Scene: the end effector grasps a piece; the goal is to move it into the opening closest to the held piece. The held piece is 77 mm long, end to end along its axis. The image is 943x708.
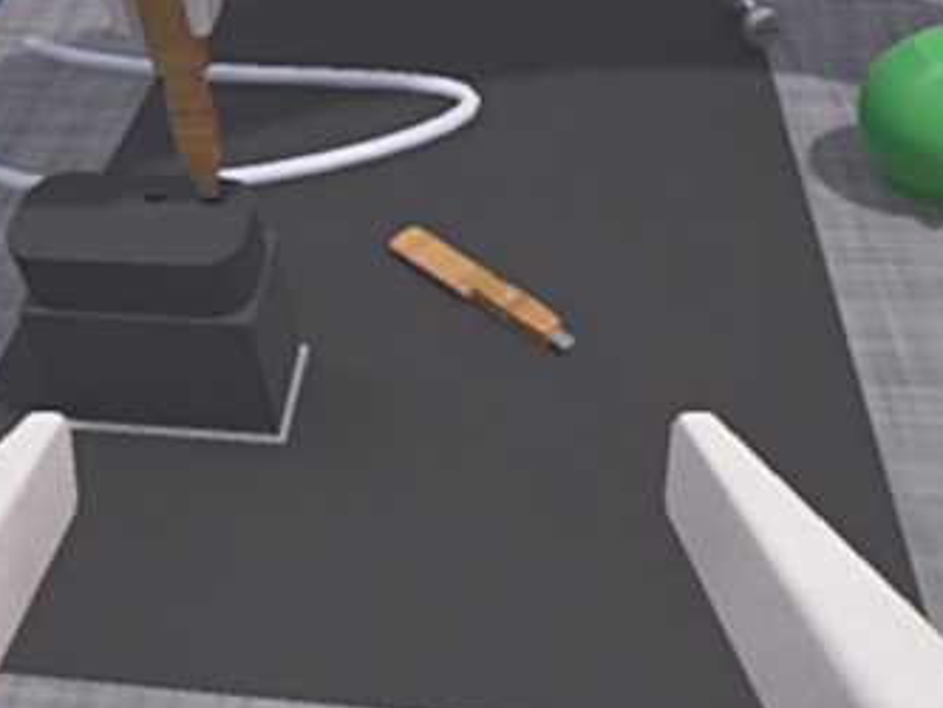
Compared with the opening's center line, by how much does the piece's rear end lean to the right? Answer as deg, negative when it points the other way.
+1.2
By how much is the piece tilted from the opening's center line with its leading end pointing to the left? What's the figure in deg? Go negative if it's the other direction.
+1.2
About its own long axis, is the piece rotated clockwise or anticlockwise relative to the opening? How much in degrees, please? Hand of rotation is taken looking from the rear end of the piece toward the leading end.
Can't tell exactly from this view: probably between 19.0 deg clockwise and 31.0 deg anticlockwise. A closer look or another angle would help.
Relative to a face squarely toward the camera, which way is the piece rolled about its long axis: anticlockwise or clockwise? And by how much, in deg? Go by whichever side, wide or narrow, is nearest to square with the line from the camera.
Hard to tell from this view: probably between 52.0 deg clockwise and 1.0 deg clockwise. I'd look again from closer, or from another side.
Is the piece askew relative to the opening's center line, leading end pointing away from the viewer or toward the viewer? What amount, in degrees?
Toward, 1.7 deg
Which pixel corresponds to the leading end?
(211, 194)
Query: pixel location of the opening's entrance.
(212, 201)
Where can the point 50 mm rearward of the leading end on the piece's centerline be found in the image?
(171, 26)
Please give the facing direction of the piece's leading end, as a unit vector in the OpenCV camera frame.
[0.07, 0.70, 0.71]
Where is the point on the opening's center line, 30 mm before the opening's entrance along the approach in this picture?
(188, 109)
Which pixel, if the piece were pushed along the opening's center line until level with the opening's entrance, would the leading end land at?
(212, 197)
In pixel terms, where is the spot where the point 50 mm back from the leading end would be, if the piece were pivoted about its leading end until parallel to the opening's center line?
(168, 31)
